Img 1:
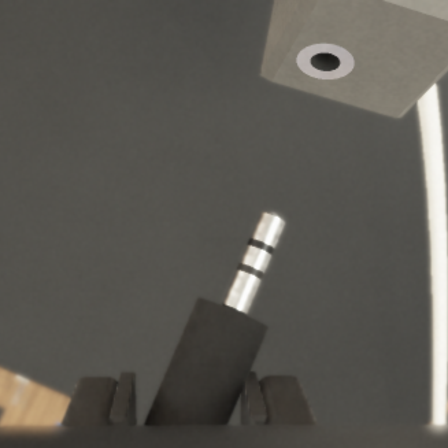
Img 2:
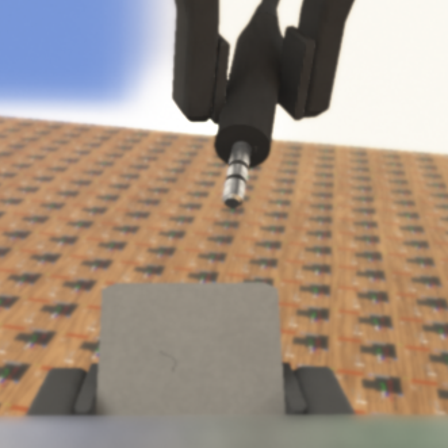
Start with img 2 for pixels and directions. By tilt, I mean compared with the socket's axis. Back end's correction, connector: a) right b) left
b
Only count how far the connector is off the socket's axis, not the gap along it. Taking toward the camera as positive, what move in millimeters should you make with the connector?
3.5 mm
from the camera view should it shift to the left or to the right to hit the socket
to the left
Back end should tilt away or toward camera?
toward
